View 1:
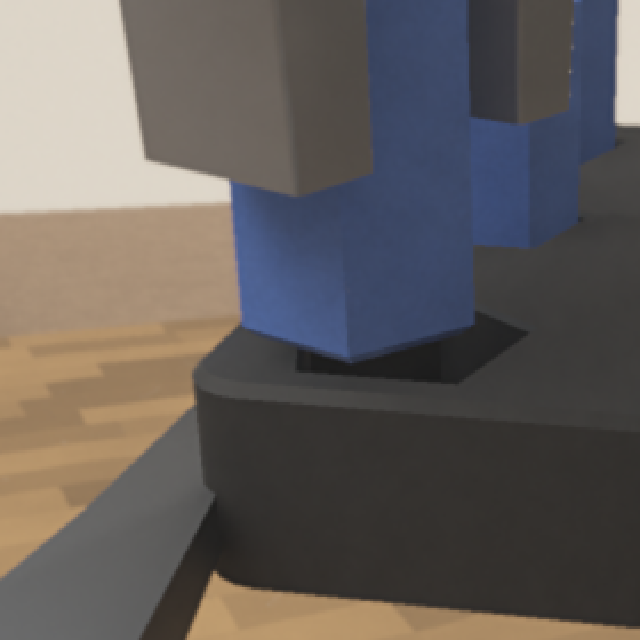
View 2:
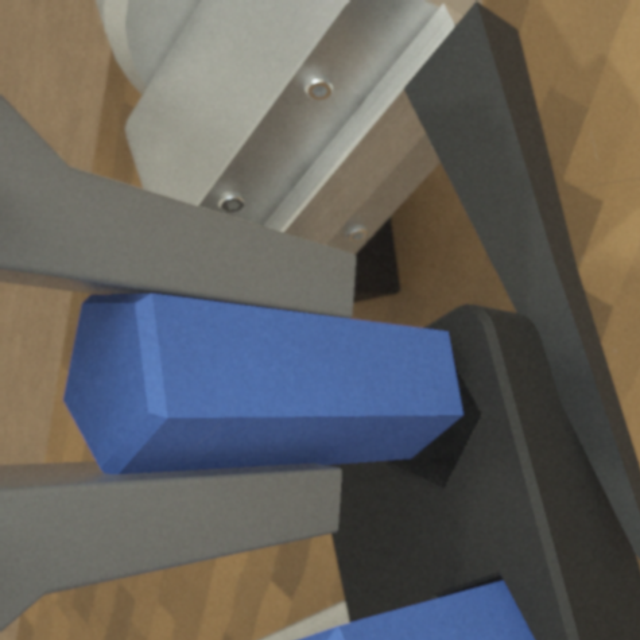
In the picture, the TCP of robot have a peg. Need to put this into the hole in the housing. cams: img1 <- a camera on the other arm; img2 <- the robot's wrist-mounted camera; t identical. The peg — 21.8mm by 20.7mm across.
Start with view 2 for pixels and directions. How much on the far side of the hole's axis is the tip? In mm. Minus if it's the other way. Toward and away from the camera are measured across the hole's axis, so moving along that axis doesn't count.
-2
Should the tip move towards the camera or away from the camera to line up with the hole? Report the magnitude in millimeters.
Away, 2 mm
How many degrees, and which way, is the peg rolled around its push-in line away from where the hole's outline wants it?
24.6° clockwise.
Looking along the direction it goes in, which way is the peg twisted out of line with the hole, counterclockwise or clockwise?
It's twisted 24.6° clockwise out of line.
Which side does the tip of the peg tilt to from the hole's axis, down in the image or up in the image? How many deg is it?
Up, 1.0 deg
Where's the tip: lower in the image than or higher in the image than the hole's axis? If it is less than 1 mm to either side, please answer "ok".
Higher
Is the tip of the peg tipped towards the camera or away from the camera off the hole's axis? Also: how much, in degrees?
Away, 1.3 deg
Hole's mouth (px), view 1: (407, 333)
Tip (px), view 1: (363, 323)
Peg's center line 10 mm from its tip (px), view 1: (358, 225)
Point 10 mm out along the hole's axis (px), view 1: (404, 239)
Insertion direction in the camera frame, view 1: [-0.02, 0.93, 0.36]
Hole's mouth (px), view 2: (424, 416)
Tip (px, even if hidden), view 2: (420, 388)
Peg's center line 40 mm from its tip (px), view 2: (151, 379)
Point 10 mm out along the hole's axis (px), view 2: (373, 416)
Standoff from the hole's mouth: 2 mm
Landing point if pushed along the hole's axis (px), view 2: (431, 388)
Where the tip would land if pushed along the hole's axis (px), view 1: (364, 346)
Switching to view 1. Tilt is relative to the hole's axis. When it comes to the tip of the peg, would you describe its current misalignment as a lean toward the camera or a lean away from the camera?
Toward
